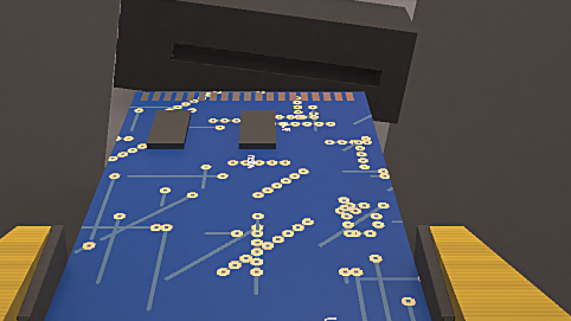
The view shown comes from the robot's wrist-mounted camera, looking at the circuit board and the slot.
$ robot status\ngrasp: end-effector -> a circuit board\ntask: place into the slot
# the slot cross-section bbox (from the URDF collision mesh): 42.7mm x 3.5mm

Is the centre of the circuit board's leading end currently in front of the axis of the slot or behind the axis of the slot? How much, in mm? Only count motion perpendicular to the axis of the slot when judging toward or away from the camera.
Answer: In front, 3 mm

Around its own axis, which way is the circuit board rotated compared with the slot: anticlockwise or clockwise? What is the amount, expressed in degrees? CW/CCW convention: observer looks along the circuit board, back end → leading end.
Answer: Anticlockwise, 8°

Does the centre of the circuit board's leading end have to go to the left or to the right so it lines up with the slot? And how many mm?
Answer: Right, 5 mm

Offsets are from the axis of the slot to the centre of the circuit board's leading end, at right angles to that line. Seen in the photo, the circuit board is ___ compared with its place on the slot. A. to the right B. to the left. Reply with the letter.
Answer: B

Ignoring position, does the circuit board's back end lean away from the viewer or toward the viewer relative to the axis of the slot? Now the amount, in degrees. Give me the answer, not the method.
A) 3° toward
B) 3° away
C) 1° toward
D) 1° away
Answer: A

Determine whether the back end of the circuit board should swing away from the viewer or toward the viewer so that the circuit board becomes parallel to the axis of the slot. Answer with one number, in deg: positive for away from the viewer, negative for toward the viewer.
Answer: 3
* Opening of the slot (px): [276, 65]
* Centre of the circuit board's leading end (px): [250, 95]
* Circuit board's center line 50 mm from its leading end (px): [240, 269]
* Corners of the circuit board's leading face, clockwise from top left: [136, 91], [363, 91], [363, 99], [137, 99]
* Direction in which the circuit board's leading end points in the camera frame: [0.00, -0.27, 0.96]
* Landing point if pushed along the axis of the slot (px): [251, 52]
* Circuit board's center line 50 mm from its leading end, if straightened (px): [244, 286]
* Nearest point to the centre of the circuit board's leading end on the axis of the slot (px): [278, 109]
